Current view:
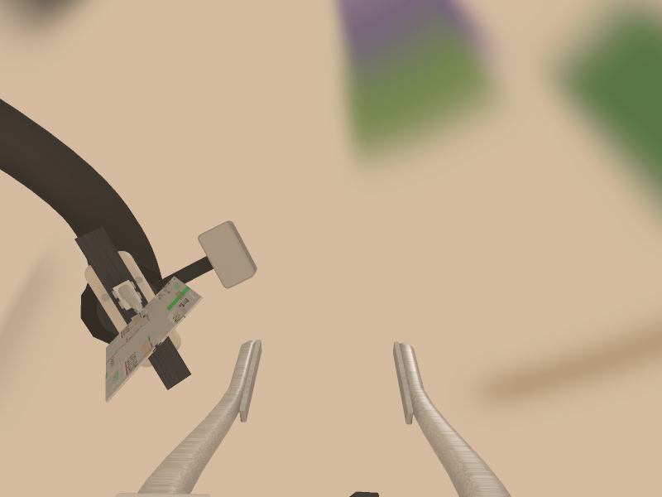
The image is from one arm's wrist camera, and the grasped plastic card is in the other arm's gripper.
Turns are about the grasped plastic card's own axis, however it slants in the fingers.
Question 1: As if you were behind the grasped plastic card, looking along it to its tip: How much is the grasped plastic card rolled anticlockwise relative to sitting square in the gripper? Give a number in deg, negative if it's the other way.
-19
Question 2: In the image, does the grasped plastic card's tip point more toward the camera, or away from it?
Toward
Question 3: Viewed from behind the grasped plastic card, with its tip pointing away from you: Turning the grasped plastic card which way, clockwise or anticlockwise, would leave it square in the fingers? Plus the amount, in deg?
Anticlockwise, 19°
